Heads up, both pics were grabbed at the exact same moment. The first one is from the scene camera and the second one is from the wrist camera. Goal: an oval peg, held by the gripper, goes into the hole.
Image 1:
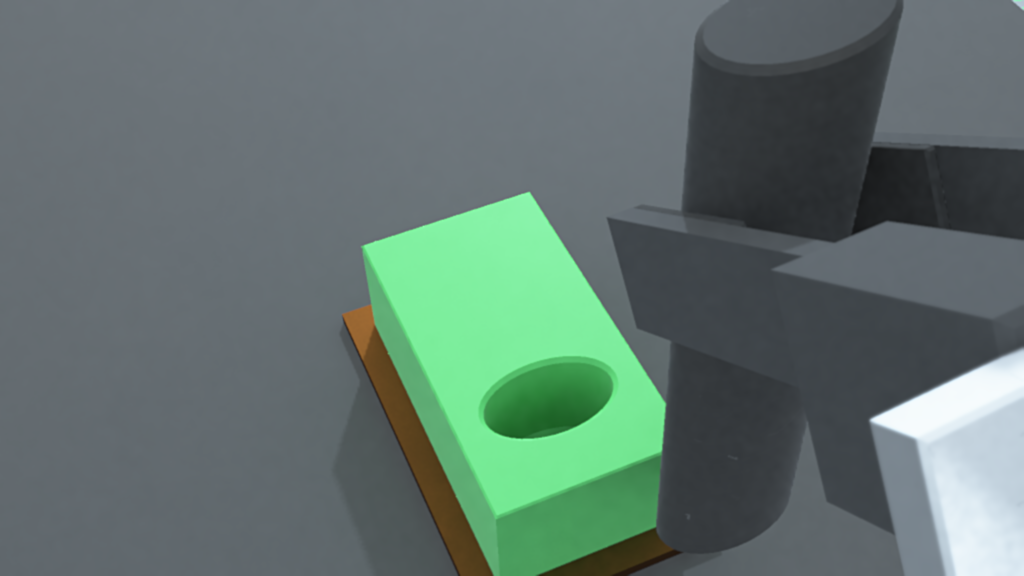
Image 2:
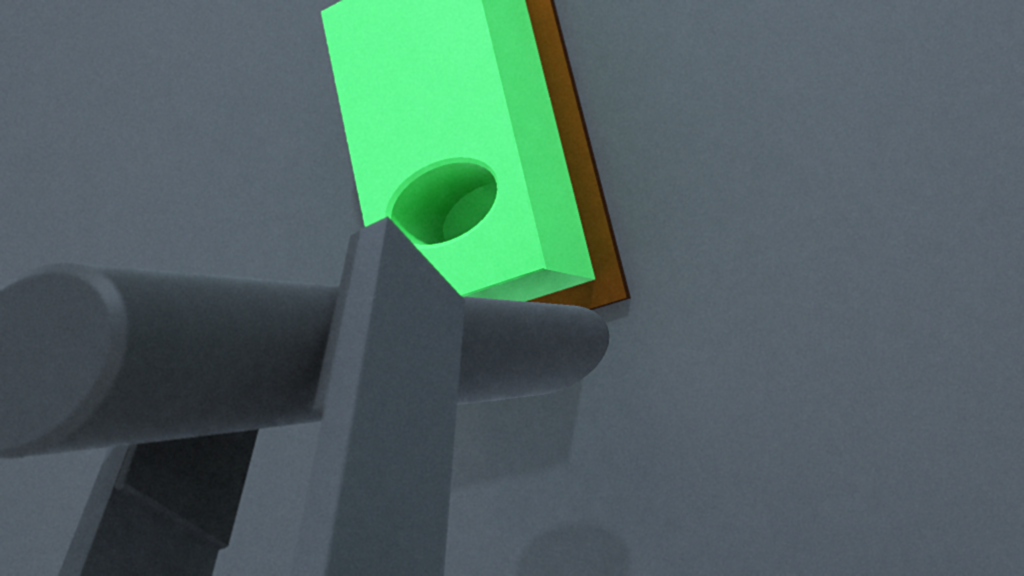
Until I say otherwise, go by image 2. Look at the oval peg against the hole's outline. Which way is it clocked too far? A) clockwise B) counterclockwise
B
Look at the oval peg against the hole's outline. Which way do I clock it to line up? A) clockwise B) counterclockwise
A
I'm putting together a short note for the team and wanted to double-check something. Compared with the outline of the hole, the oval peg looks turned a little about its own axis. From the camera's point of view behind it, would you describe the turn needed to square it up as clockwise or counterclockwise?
Clockwise
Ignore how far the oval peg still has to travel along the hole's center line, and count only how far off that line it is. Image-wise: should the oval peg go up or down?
Up
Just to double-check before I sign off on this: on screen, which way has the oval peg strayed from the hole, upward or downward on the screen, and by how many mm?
Downward, 27.8 mm
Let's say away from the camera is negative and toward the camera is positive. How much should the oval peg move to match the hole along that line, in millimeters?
-34.1 mm
